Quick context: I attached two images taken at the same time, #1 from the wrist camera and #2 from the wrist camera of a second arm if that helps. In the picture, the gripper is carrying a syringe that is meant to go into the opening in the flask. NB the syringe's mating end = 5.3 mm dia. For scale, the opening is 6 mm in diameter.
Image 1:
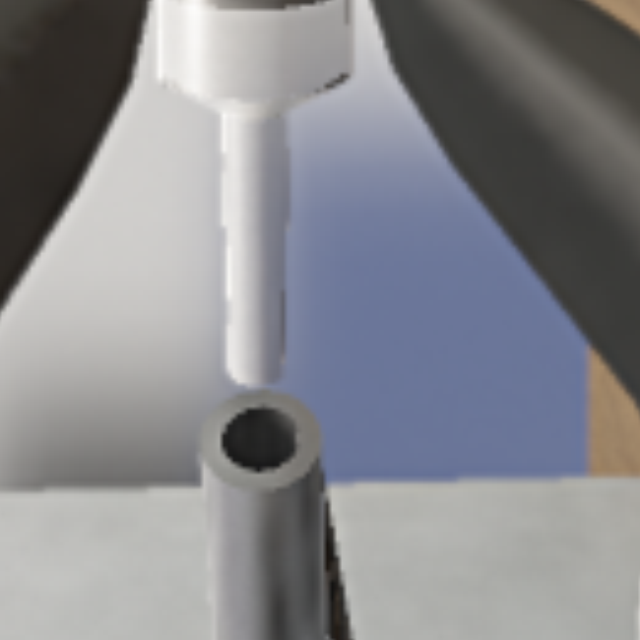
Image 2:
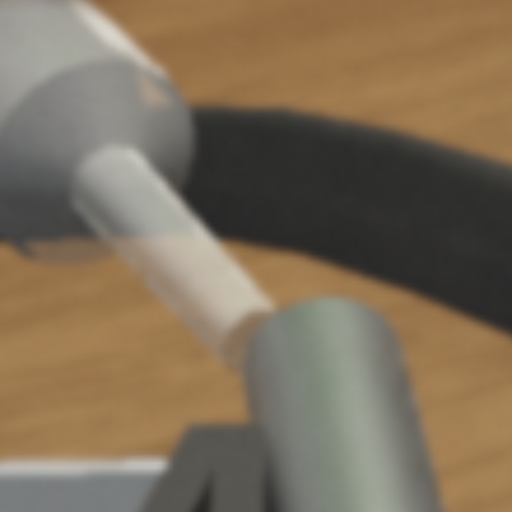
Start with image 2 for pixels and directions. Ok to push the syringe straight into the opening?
Not yet. Tilt the syringe's back end 21.4° right, pivoting on its tip. Shift the syringe 4 mm right and 1 mm to the far side. Then guide it straight in.
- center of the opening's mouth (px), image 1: (260, 438)
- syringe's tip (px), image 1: (257, 373)
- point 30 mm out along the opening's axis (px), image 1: (244, 122)
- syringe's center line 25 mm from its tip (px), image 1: (254, 56)
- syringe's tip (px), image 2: (254, 341)
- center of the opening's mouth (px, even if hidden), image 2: (323, 366)
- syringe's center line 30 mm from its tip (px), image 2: (54, 124)
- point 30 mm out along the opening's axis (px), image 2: (269, 107)
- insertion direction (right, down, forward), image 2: [0.11, 0.41, -0.91]
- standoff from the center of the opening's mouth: 3 mm
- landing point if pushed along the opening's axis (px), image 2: (258, 369)
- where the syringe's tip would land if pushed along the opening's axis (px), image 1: (258, 400)
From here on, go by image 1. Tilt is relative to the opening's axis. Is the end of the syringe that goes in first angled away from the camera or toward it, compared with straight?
toward
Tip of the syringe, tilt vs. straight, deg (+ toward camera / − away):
21.3°
